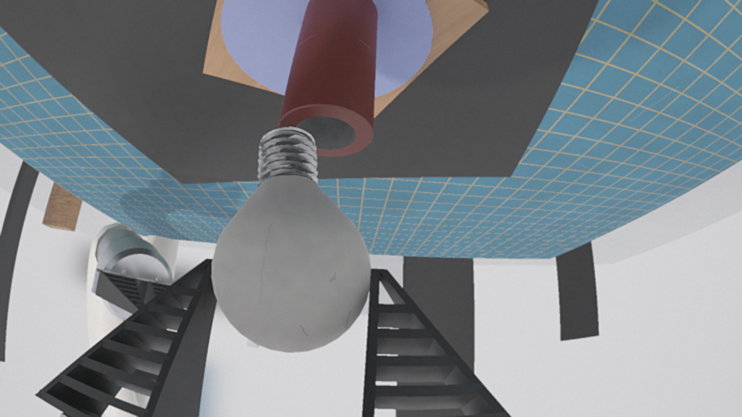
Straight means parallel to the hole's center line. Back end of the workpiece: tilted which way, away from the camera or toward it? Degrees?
Toward the camera, 8°
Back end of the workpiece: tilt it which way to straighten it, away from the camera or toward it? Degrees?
Away from the camera, 8°
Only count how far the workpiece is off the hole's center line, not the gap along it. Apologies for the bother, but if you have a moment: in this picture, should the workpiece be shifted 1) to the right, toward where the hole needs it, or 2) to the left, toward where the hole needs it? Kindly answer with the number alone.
1
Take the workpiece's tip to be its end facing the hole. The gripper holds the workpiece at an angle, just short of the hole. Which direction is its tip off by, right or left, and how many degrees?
Left, 8 degrees
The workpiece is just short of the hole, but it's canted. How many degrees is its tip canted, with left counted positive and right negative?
+8°
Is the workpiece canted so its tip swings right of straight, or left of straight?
Left
